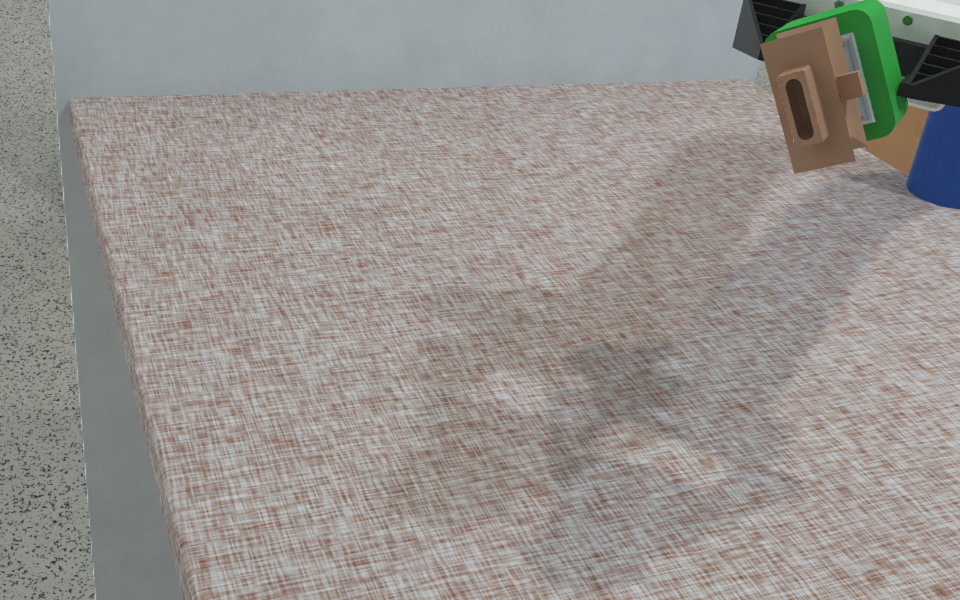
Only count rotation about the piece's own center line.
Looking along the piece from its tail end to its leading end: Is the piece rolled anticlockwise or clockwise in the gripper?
Clockwise
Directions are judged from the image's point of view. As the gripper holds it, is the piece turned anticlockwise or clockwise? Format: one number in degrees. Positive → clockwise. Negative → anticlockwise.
-29.3
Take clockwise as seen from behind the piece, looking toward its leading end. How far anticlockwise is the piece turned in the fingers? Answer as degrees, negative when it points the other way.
-29.3
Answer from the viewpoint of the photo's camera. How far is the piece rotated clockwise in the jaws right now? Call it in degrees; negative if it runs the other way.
-29.3
